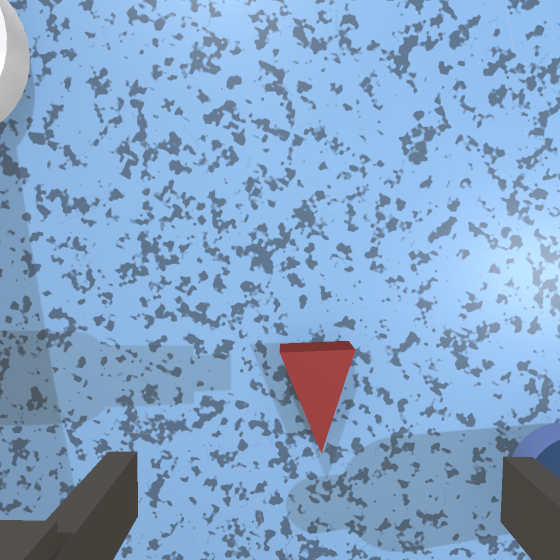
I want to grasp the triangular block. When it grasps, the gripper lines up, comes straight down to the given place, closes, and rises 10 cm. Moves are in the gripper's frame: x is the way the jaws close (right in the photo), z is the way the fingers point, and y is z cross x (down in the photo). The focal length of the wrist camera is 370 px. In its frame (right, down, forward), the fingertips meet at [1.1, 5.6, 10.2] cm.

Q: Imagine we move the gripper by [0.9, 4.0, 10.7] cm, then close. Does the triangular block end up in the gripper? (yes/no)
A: yes

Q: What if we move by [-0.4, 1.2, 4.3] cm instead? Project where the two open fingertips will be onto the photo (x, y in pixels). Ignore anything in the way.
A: [172, 444] and [424, 447]

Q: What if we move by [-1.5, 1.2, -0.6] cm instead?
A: [73, 539] and [453, 545]
